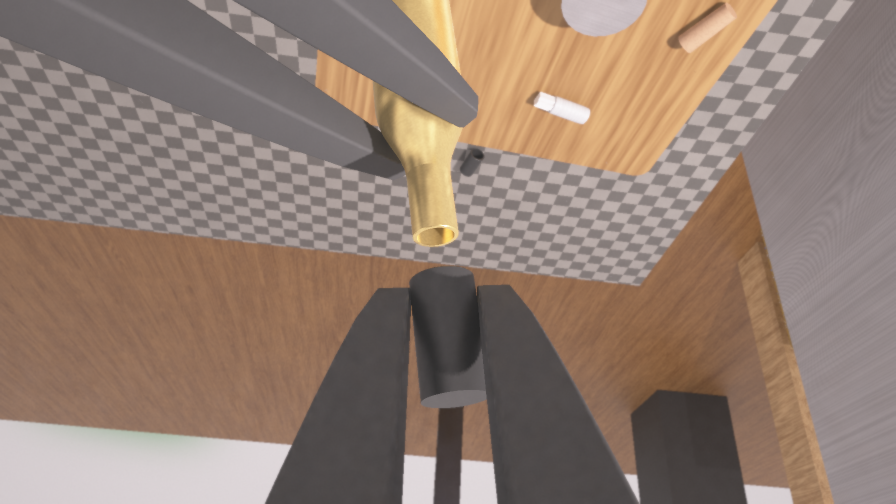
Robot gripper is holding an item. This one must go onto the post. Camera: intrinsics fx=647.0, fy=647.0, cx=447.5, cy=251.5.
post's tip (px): (435, 236)
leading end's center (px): (441, 279)
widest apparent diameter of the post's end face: 46 px
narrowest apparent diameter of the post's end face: 21 px
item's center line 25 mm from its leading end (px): (454, 387)
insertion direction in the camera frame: [-0.11, -0.89, 0.43]
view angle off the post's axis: 62.9°
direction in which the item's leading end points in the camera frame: [-0.11, -0.89, 0.43]
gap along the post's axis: 11.7 mm
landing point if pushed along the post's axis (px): (435, 233)

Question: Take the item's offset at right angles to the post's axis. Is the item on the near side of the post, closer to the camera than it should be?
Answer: Yes

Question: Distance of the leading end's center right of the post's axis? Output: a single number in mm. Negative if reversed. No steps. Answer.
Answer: 0.1

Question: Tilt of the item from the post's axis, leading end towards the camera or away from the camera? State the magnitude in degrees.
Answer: 0.0°
